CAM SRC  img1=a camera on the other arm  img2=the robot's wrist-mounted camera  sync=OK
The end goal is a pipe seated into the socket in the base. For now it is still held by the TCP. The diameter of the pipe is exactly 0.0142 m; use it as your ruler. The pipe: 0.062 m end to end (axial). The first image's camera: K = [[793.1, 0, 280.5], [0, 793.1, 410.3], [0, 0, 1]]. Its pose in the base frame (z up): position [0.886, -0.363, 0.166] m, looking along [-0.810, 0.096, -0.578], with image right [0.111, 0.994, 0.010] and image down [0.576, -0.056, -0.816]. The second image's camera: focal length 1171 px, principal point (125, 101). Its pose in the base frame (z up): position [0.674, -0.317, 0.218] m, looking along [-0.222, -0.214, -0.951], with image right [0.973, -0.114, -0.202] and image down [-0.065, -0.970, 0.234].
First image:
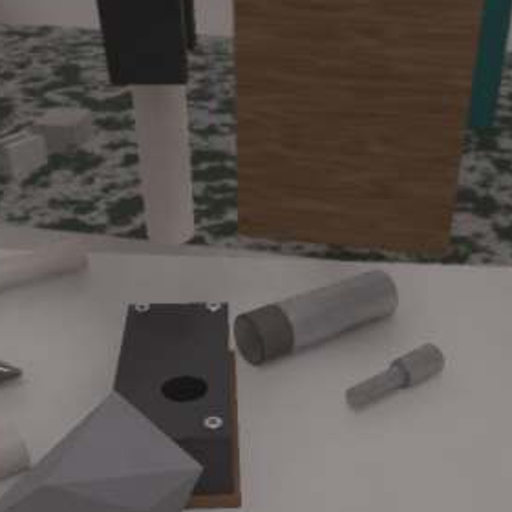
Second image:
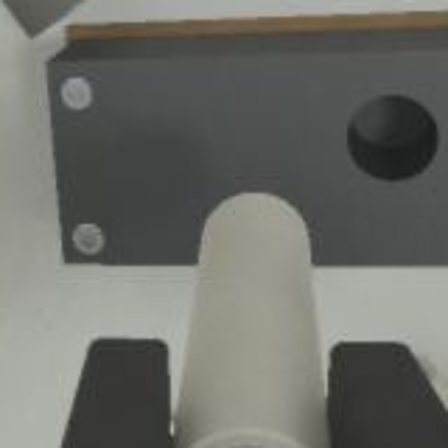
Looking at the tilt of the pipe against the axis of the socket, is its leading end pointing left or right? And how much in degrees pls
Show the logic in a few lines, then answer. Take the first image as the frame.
Leading end at (171, 233)
30 mm back along its center line: (162, 136)
If it were straight, that would be at (163, 132)
The difference has a component of 1.1 px left
At about 3.59 px/mm, that's 1.1 / 3.59 = 0.3 mm
Its tail end leans asin(0.3 / 30) = 1° that way, so its leading end points right
So: Right, 1°
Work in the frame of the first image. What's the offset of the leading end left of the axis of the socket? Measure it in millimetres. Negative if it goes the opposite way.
0.6
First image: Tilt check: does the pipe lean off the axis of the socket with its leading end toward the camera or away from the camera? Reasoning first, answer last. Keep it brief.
Leading end at (171, 233)
30 mm back along its center line: (162, 136)
If it were straight, that would be at (163, 132)
The difference has a component of 2.8 px toward the camera
At about 1.04 px/mm, that's 2.8 / 1.04 = 2.7 mm
Its tail end leans asin(2.7 / 30) = 5° that way, so its leading end points away from the camera
So: Away
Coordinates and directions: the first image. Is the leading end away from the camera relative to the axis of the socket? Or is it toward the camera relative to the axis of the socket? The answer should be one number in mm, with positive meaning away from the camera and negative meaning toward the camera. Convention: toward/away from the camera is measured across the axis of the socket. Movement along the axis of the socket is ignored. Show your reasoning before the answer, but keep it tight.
The first image: leading end at (171, 233), socket at (184, 388)
The second image: leading end at (255, 243), socket at (392, 138)
Let g be the gap along the axis, d the offset away from the first image's camera, and s the offset to the right in the first image
s ≈ -0.6 mm
In the first image it looks 47.4 mm out along the axis: 0.83 g + 0.55 d = 47.4
In the second image it looks -18.5 mm across the axis (right is positive): -1.0 d - 0.04 s = -18.5
Solving: g = 44.8 mm, d = 18.5 mm
So: 18.5
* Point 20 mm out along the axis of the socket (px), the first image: (180, 333)
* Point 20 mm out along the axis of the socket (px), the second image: (394, 173)
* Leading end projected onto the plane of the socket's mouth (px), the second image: (280, 151)
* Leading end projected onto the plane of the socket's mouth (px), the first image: (180, 358)
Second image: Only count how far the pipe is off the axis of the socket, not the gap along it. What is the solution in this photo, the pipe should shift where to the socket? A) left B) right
B
